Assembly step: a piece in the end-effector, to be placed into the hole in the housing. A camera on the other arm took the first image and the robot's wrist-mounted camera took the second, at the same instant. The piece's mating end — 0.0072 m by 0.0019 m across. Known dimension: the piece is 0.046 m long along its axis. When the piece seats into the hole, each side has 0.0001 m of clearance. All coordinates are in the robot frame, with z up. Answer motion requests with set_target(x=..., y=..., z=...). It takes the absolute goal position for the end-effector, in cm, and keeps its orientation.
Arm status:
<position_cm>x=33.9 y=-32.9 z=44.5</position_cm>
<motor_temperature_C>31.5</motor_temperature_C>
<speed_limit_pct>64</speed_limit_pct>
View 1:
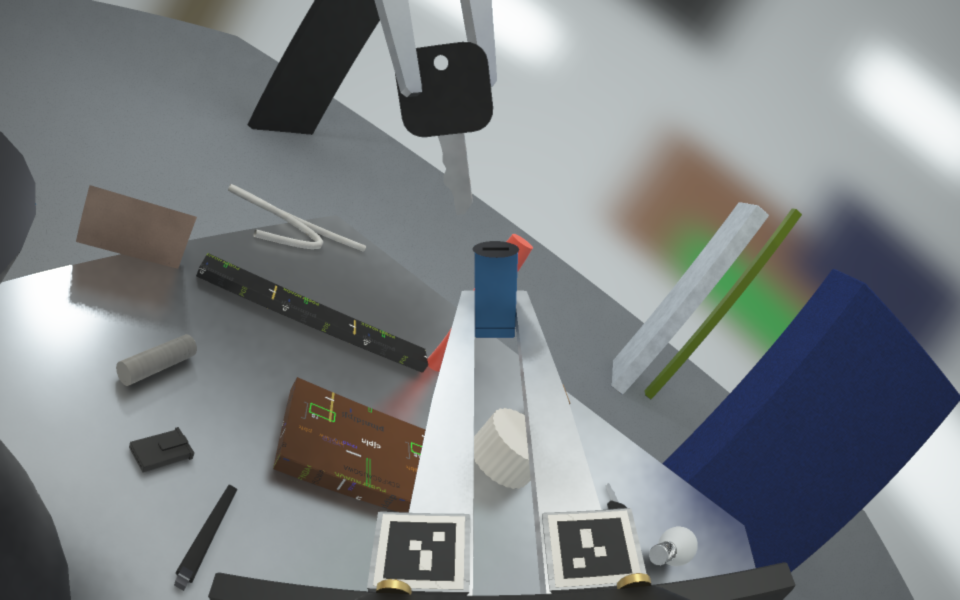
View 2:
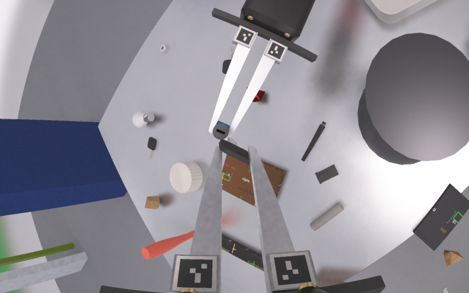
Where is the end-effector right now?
x=33.9 y=-32.9 z=44.5
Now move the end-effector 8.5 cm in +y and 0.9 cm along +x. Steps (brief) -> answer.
Now at x=33.9 y=-32.9 z=44.5
Move by x=0.9 y=8.5 z=0.0
x: 33.9 + 0.9 = 34.8
y: -32.9 + 8.5 = -24.4
z: 44.5 + 0.0 = 44.5
So: set_target(x=34.8, y=-24.4, z=44.5)
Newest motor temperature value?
31.5 C
